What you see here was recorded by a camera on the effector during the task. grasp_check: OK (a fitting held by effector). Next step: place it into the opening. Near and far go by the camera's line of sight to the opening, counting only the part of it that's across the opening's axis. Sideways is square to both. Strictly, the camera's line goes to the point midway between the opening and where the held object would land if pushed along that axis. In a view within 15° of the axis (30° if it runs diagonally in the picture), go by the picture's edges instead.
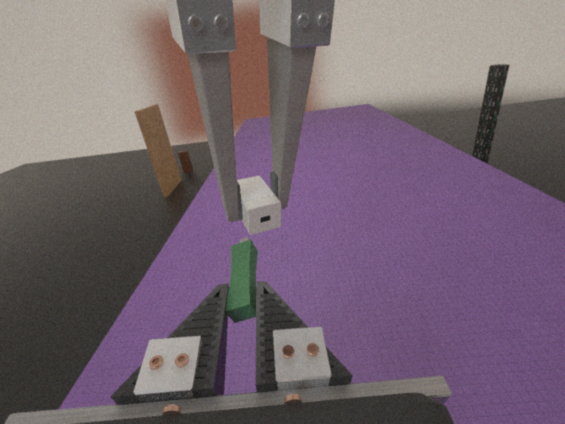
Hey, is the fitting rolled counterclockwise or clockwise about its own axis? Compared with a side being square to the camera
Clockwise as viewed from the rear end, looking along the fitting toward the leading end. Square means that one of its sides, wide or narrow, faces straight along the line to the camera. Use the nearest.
Counterclockwise

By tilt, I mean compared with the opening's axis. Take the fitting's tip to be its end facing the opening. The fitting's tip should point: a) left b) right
a

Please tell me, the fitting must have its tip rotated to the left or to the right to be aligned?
To the left.

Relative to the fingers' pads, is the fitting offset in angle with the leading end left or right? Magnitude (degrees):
0°

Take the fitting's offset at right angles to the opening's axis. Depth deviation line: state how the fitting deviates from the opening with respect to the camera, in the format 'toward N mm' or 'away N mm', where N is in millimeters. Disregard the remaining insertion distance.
away 4.6 mm

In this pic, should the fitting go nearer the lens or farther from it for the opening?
Nearer

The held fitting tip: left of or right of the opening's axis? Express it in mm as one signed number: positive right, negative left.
-15.1

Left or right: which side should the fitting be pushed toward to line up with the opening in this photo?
right

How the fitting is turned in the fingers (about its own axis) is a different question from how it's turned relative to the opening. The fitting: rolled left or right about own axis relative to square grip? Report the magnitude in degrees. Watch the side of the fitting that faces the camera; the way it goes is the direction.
Can't tell exactly from this view: somewhere between 31° left and 3° right. I'd look again from closer, or from another side.

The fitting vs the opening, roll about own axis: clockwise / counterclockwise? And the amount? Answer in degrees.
Hard to tell from this view: somewhere between 0° and 35° counterclockwise. I'd look again from closer, or from another side.

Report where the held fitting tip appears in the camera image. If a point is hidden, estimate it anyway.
[244, 239]

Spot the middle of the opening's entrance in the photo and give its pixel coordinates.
[265, 218]

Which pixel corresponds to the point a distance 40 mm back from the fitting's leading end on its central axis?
[242, 302]

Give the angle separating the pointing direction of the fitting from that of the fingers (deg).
0°

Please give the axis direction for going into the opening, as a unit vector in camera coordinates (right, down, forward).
[-0.40, -0.52, 0.76]

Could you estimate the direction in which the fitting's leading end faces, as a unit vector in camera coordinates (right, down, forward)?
[-0.08, -0.60, 0.80]

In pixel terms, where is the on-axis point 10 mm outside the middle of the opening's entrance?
[272, 229]

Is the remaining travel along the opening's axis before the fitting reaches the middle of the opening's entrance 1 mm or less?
Yes

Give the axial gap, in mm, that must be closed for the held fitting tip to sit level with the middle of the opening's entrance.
1.0 mm

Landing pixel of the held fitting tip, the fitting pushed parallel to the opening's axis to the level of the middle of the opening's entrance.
[244, 238]

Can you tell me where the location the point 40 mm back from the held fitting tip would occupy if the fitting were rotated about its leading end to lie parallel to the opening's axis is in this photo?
[272, 293]
